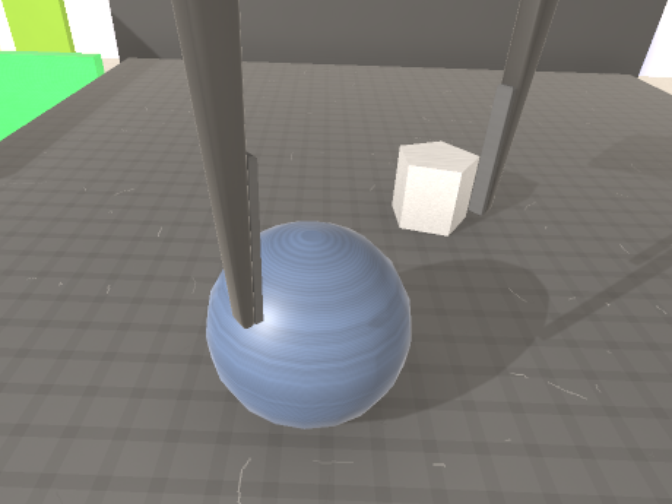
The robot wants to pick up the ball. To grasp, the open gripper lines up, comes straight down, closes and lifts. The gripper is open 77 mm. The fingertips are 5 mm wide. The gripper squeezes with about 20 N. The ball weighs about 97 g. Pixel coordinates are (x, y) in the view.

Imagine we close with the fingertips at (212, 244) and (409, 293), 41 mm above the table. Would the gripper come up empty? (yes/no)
yes
